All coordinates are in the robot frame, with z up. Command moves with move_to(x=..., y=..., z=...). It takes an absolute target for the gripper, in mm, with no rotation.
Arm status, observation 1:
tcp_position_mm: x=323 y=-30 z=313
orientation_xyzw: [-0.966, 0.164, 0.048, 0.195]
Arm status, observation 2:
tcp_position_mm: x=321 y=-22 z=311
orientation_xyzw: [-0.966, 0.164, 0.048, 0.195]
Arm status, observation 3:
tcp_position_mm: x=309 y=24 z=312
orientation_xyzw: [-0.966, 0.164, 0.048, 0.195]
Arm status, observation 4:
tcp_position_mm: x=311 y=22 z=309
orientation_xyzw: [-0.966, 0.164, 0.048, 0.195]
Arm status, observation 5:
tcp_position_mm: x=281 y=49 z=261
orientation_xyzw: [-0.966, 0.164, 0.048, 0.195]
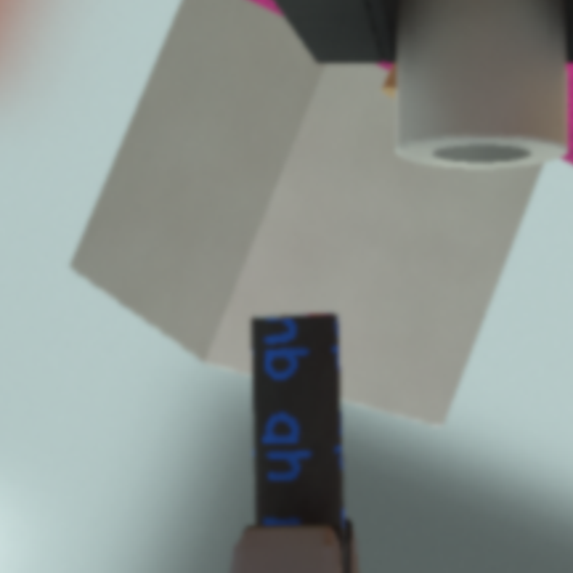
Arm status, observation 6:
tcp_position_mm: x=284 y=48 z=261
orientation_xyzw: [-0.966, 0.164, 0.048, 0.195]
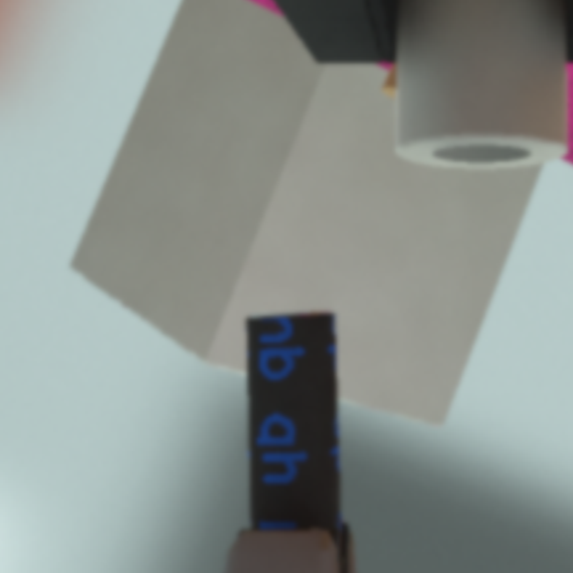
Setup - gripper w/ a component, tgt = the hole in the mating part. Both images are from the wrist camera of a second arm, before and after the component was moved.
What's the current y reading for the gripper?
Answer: 48 mm

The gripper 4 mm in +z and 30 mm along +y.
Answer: move_to(x=284, y=78, z=265)

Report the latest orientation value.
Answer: [-0.966, 0.164, 0.048, 0.195]
